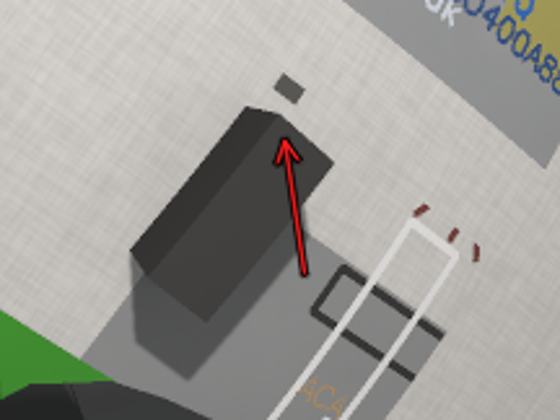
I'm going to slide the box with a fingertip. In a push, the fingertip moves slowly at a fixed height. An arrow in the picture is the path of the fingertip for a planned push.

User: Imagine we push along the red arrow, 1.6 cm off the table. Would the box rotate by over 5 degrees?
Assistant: Yes.
